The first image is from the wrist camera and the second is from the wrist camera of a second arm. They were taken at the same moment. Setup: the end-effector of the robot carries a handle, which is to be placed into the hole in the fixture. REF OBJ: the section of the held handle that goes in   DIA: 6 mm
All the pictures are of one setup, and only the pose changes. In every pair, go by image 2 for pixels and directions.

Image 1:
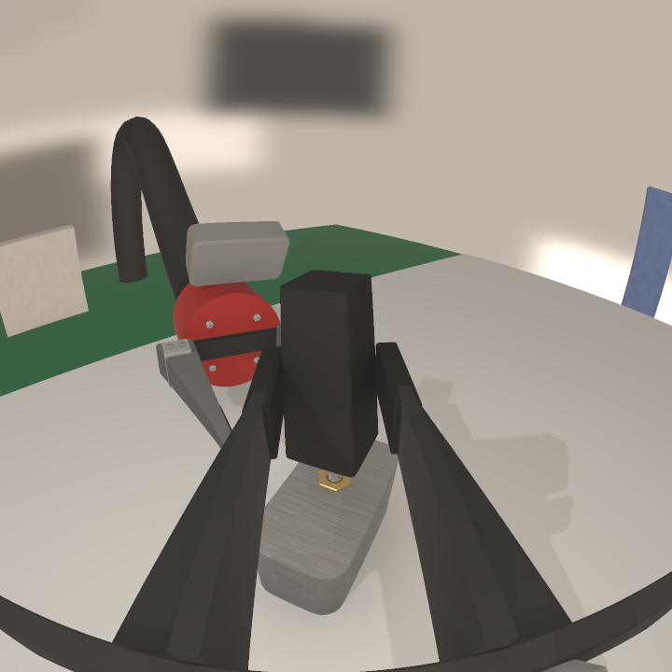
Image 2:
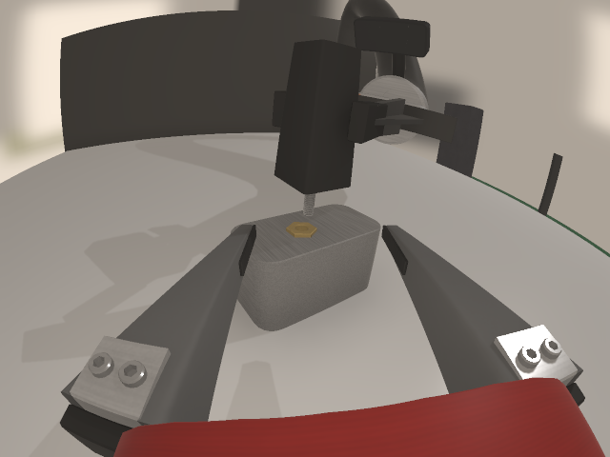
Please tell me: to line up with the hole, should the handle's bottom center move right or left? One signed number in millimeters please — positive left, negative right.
2.9
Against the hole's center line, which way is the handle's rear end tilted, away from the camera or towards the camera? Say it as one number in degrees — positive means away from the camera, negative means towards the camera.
-4

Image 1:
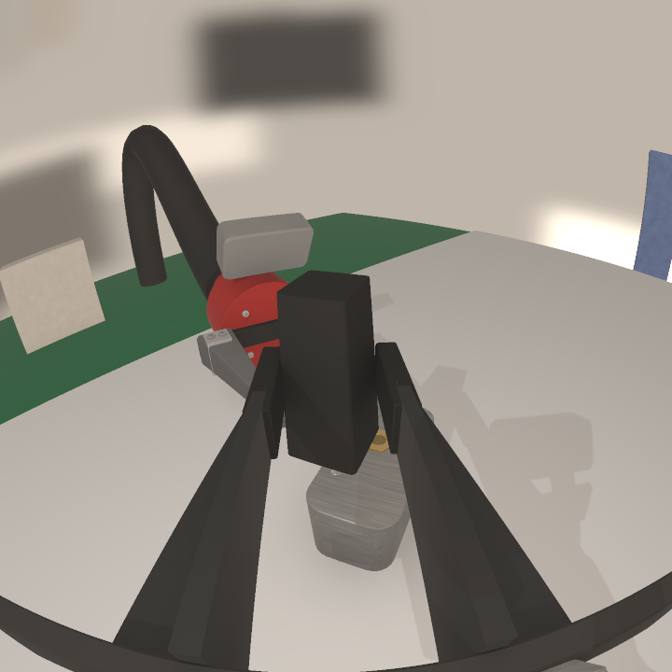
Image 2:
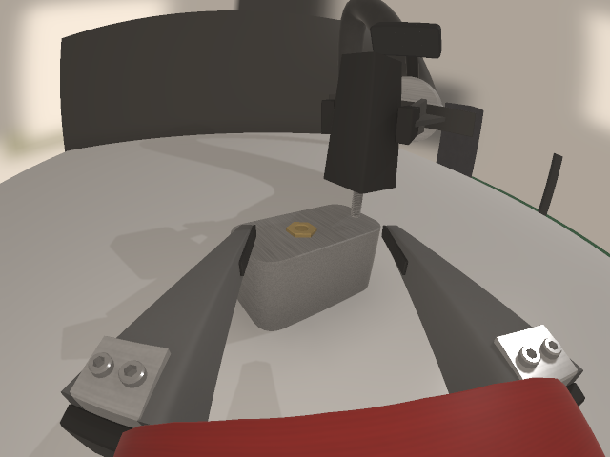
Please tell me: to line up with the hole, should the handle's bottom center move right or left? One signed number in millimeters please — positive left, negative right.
29.1
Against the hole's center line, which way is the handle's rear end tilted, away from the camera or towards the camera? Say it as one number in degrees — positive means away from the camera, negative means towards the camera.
0

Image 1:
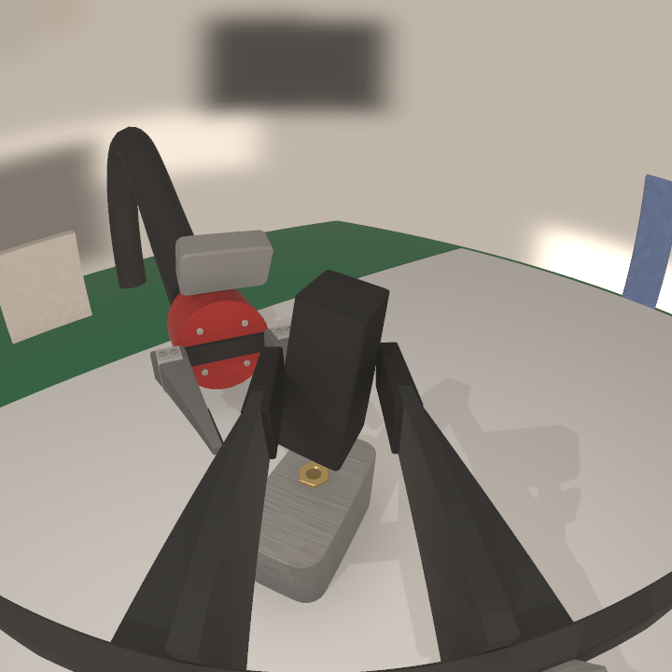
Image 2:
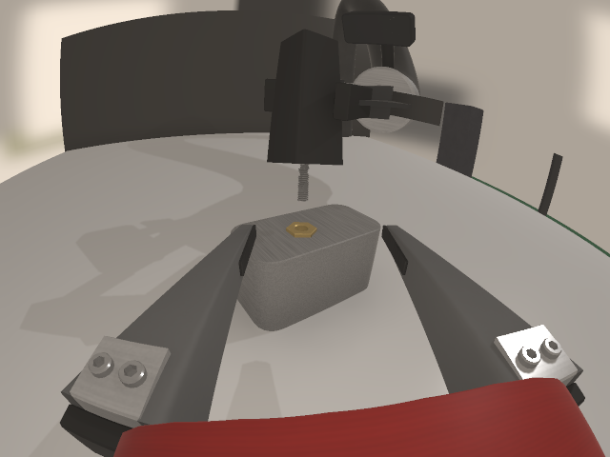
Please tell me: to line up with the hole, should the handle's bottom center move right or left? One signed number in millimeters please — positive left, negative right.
-0.3
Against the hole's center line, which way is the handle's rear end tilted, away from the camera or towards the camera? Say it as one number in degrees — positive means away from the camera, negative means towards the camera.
12
